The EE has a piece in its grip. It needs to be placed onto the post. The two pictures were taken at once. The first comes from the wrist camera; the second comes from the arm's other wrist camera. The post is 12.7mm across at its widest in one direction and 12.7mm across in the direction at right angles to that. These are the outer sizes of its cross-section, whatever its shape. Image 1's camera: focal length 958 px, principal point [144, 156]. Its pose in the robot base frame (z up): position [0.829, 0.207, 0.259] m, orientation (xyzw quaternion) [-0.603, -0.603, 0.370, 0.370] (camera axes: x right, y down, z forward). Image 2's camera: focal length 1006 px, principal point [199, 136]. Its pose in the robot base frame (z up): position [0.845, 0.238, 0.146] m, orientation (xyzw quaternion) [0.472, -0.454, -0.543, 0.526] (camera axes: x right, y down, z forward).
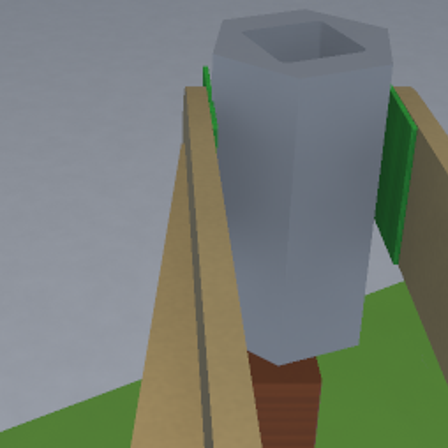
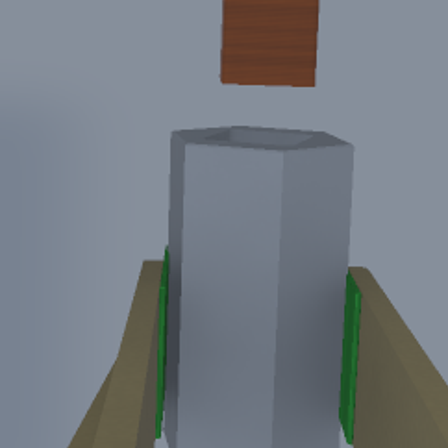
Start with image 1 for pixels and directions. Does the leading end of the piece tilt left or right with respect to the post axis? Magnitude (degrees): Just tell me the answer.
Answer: 0°
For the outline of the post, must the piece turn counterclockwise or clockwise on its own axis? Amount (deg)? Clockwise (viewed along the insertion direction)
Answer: 20° clockwise
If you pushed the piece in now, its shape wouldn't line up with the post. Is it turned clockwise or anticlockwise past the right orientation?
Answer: It's turned anticlockwise past it.
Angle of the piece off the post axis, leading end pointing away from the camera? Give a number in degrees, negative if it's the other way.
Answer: +1
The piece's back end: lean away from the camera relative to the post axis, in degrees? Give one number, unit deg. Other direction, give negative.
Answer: -1
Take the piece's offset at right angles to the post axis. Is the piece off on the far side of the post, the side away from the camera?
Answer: Yes
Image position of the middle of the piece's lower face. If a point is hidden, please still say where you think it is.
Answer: [282, 312]
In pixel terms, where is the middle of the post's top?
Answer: [277, 358]
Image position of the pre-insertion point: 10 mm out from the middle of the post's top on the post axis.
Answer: [281, 307]
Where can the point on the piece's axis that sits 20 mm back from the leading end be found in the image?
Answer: [290, 205]
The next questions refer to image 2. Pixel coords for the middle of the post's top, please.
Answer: [265, 81]
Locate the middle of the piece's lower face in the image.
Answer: [259, 137]
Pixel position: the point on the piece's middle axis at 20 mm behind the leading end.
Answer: [254, 273]
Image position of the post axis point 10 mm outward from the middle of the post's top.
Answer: [262, 151]
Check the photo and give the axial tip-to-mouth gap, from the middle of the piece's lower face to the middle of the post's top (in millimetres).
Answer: 8.1
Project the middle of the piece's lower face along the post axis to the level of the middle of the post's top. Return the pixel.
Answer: [262, 80]
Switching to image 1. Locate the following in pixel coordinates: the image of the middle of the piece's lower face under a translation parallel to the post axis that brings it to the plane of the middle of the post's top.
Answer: [279, 352]
